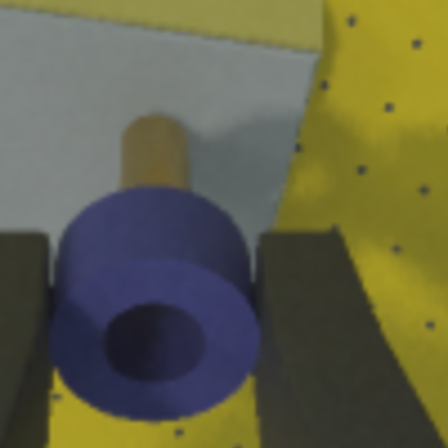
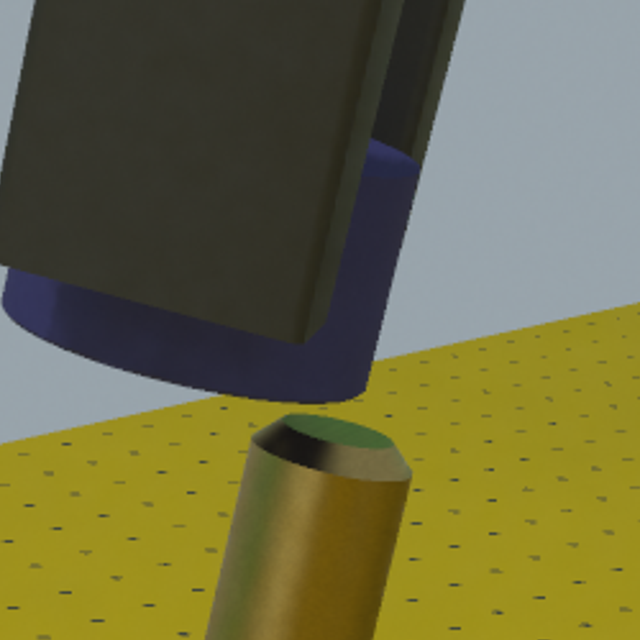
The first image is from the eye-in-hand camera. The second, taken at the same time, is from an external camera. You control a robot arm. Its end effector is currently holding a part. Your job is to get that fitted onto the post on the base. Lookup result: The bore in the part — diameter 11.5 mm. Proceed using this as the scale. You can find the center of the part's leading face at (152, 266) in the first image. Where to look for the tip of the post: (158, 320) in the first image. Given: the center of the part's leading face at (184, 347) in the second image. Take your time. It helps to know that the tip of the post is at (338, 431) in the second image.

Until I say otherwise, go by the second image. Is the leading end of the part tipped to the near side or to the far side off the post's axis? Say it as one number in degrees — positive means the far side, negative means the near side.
0
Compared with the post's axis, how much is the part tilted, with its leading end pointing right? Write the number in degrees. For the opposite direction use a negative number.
0
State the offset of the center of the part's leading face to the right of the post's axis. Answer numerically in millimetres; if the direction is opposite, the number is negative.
-11
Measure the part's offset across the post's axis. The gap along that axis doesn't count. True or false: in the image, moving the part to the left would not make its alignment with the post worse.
False
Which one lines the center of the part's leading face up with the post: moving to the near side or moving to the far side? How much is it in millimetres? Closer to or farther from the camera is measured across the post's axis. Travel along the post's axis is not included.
0 mm
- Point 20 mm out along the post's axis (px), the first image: (161, 431)
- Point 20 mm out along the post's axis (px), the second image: (411, 121)
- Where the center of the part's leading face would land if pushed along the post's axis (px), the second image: (174, 391)
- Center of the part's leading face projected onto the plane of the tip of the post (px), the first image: (152, 252)
